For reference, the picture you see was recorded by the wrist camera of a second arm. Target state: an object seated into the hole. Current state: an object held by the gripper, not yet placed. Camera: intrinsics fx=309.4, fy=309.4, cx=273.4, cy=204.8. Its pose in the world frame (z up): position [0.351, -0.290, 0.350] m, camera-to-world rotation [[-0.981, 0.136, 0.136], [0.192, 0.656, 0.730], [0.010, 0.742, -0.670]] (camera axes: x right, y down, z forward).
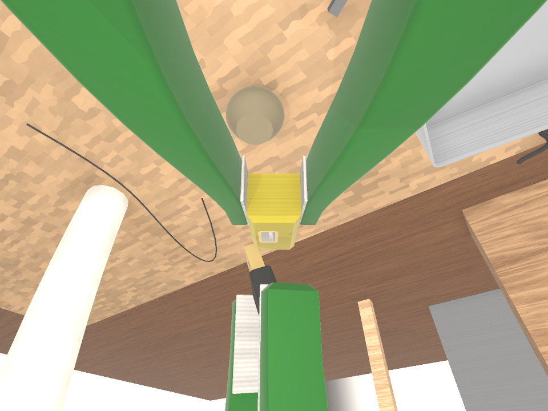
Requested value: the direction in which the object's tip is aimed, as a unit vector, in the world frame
[0.31, -0.03, -0.95]
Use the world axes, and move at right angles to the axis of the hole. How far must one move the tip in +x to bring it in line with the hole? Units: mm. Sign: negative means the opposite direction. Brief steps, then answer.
Move right ≈ 5.9 mm, along [-0.97, 0.23, -0.01]
Move away from the camera ≈ -0.3 mm, along [0.22, 0.91, -0.34]
x: 5.9 × -0.97 + -0.3 × 0.22 = -5.8 mm
Answer: -5.8
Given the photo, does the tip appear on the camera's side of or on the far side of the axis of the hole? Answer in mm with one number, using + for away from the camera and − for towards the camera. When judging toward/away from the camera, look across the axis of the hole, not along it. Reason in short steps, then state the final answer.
Tip at x=251, y=253, hole at x=268, y=237
Gap along the axis ≈ 6.1 mm
Pushed straight in, it lands at x=252, y=237
Its miss has a component of 0.2 px away from the camera
Scale that way ≈ 0.77 px/mm
Offset = 0.2 / 0.77 = 0.3 mm
Answer: +0.3
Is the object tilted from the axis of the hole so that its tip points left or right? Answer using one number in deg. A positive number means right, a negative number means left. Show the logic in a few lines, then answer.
Tip at x=251, y=253
10 mm back along its center line: x=259, y=276
If it were straight, that would be at x=251, y=282
The difference has a component of 8.7 px right
At about 2.92 px/mm, that's 8.7 / 2.92 = 3.0 mm
Its rear end leans asin(3.0 / 10) = 17° that way, so its tip points left
Answer: -17
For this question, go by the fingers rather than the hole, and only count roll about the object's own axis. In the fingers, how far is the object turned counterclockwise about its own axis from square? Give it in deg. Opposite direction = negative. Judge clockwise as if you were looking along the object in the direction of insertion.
+16
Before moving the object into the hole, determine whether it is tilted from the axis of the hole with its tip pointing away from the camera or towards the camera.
away
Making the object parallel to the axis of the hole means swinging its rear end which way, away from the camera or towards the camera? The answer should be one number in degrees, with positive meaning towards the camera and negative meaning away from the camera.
-23
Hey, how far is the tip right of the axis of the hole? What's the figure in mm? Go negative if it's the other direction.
-5.9
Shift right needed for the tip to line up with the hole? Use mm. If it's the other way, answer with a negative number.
+5.9
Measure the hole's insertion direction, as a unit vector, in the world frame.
[-0.07, -0.33, -0.94]
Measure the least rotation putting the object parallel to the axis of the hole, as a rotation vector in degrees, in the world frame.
[-17, 21, -6]
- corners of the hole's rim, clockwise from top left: x=261, y=232, x=275, y=232, x=275, y=241, x=262, y=241
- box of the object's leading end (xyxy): [243, 241, 258, 264]
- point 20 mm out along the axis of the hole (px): x=268, y=293
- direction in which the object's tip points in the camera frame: [-0.31, -0.68, 0.66]
